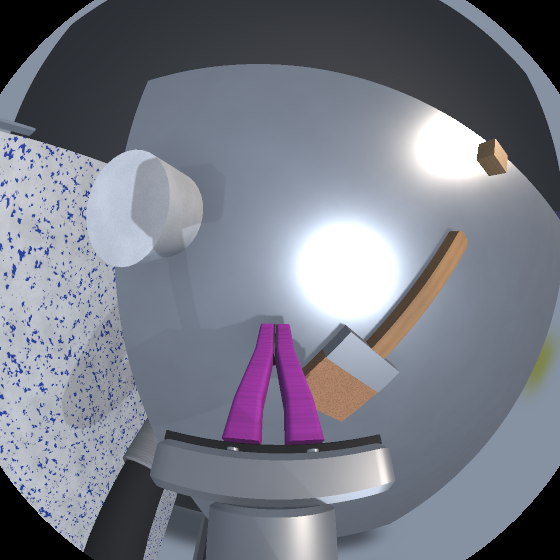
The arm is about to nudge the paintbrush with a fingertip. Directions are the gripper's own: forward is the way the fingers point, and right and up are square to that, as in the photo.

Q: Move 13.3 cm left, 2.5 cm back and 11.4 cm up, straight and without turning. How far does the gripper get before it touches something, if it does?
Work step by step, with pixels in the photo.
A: Path of the gripper's tip: (275, 334) to (47, 197)
Height above the table: 0.8 cm to 7.2 cm
After 8.4 cm, a finger hits the cylinder at (145, 259).
Answer: About 8.4 cm
